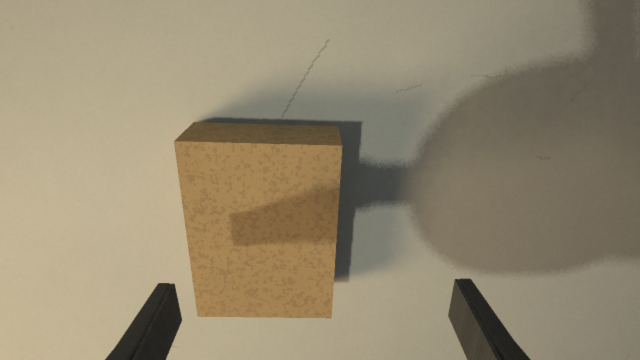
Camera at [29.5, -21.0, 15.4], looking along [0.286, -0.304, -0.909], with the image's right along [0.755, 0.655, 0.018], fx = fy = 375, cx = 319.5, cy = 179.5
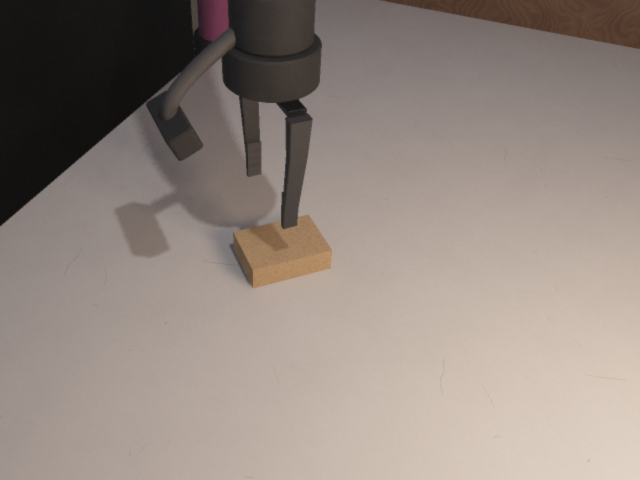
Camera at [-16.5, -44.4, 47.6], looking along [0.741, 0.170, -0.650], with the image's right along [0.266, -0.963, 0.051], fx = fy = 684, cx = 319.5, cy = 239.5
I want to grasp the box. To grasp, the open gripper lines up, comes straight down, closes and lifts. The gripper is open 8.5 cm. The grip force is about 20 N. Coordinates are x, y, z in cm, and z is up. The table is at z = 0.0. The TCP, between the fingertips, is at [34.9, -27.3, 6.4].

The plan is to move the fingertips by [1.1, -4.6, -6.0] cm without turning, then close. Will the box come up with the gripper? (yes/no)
yes

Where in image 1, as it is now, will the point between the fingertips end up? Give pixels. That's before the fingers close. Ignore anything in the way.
[273, 279]

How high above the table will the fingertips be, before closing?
0.3 cm

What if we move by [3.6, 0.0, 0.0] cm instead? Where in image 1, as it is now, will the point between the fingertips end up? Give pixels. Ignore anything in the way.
[396, 352]

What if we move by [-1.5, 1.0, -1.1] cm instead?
[300, 235]
